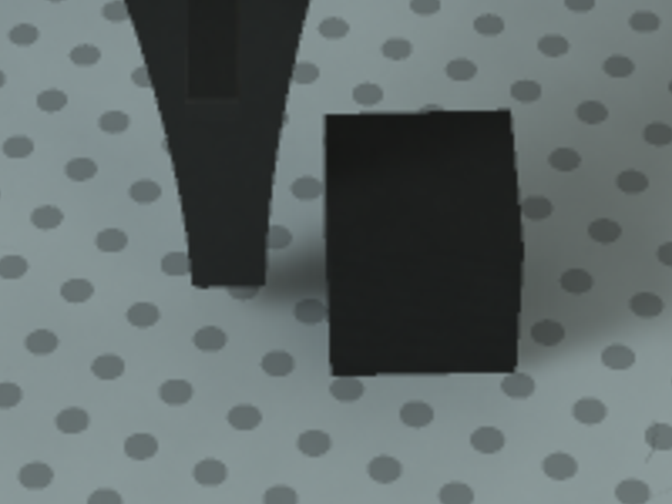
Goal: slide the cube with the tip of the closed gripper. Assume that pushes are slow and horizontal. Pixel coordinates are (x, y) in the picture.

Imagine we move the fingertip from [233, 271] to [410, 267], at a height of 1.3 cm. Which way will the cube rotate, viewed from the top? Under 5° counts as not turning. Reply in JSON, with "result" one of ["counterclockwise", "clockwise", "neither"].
{"result": "neither"}
